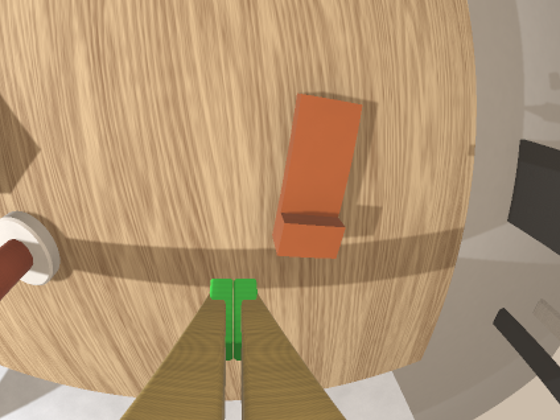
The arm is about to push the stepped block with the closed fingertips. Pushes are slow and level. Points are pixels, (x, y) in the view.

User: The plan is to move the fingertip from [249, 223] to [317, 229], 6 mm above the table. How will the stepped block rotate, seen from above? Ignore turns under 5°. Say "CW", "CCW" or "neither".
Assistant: CCW
